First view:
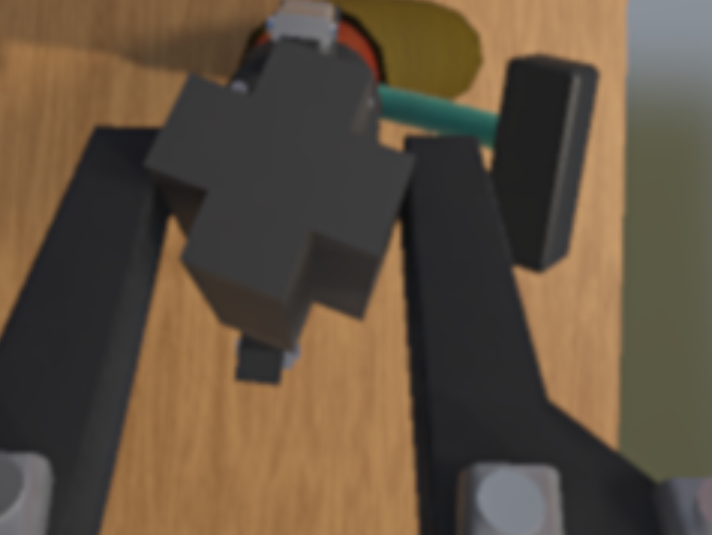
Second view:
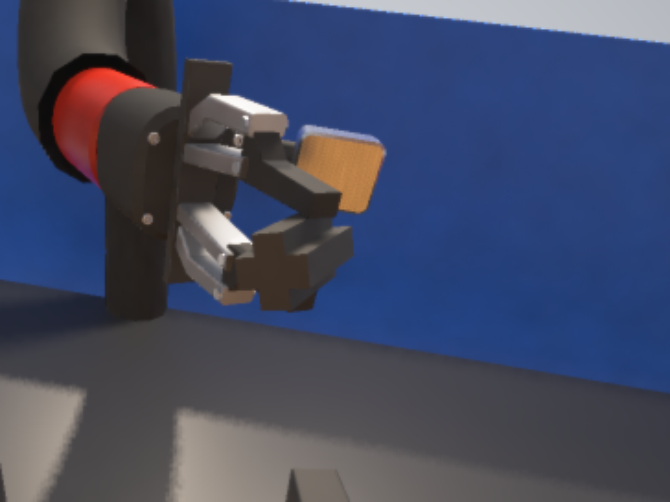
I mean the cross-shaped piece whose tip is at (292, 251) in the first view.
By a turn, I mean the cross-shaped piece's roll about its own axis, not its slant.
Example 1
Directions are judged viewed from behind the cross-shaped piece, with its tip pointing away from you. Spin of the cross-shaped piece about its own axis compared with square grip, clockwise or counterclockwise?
clockwise
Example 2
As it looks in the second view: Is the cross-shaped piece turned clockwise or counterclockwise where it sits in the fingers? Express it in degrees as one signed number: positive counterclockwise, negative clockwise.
20
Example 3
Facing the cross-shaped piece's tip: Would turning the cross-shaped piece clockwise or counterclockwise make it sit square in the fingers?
clockwise
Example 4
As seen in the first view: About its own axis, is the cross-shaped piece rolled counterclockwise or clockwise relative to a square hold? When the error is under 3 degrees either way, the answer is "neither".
clockwise
